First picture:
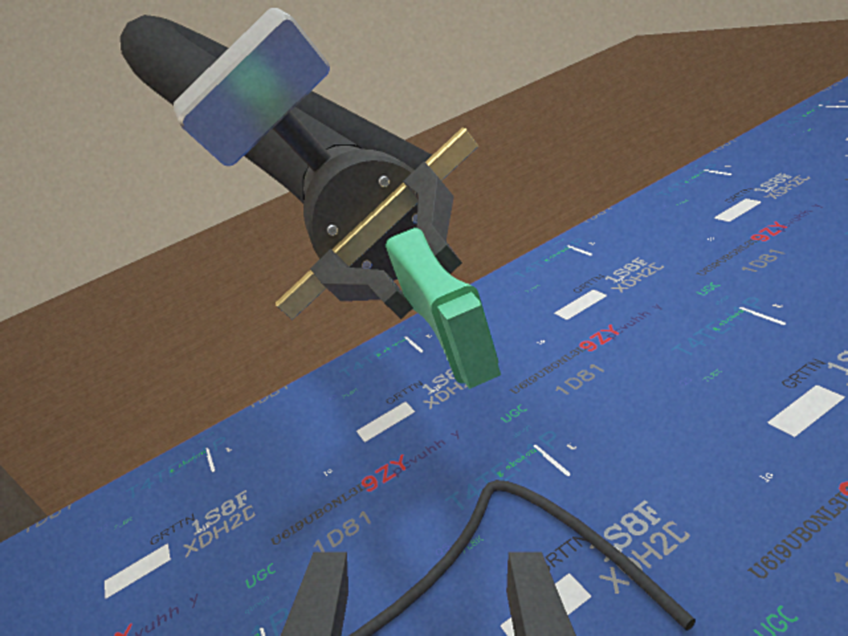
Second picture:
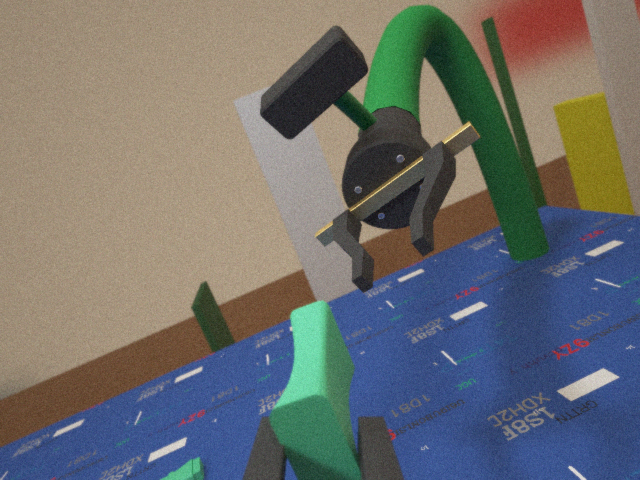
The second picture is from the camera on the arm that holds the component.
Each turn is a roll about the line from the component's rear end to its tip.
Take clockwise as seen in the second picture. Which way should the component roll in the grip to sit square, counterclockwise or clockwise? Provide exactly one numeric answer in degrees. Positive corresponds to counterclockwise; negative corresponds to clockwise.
-21.7
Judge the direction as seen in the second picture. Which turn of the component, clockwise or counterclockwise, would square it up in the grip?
clockwise
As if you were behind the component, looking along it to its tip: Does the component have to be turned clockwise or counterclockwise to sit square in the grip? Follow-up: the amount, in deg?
21.7 deg clockwise
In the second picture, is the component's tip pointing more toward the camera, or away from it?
away
